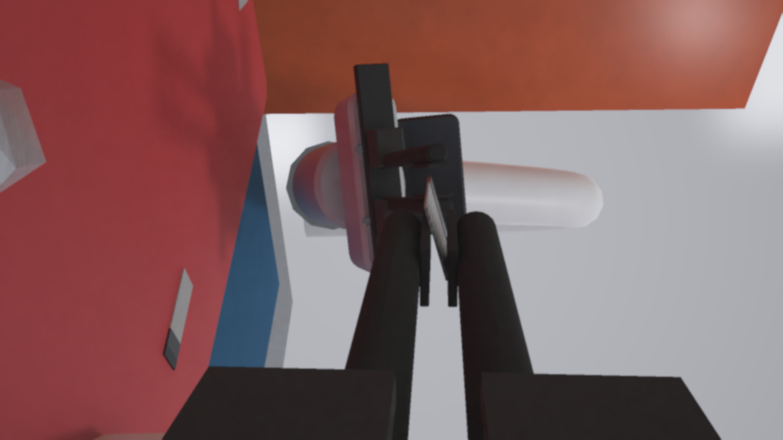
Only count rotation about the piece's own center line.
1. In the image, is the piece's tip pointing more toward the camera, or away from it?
Away
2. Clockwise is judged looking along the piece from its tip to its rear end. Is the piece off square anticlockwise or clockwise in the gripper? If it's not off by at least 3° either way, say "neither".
Clockwise
